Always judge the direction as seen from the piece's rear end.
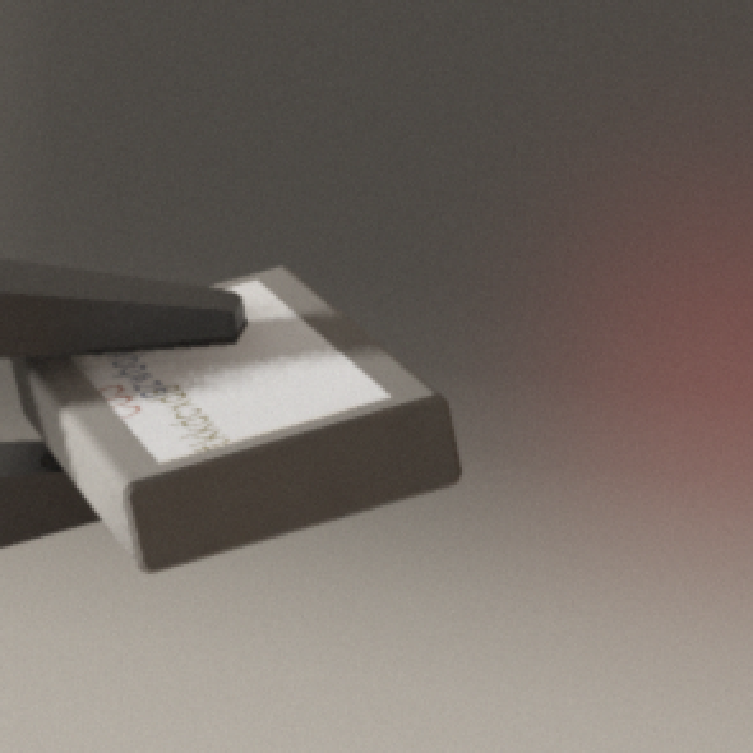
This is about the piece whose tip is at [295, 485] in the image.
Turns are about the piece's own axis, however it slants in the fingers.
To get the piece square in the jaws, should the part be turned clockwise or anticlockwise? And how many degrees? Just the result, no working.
anticlockwise, 5°
